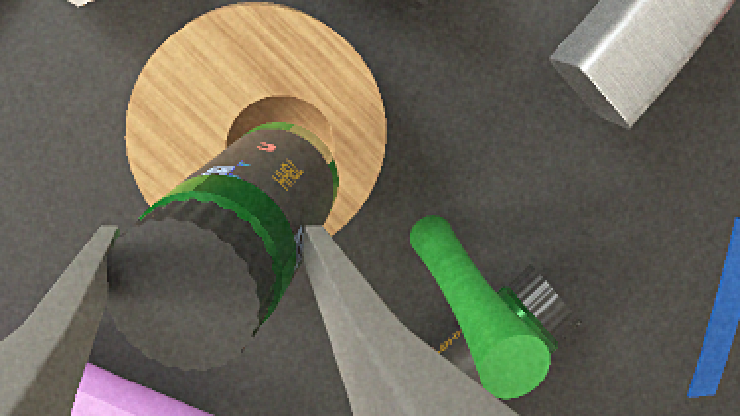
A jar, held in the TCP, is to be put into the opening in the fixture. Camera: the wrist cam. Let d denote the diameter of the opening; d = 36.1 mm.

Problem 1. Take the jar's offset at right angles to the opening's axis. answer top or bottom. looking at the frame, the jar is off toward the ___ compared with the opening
bottom
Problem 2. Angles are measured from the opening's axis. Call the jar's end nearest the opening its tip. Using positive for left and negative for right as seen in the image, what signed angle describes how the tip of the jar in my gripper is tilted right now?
-16°
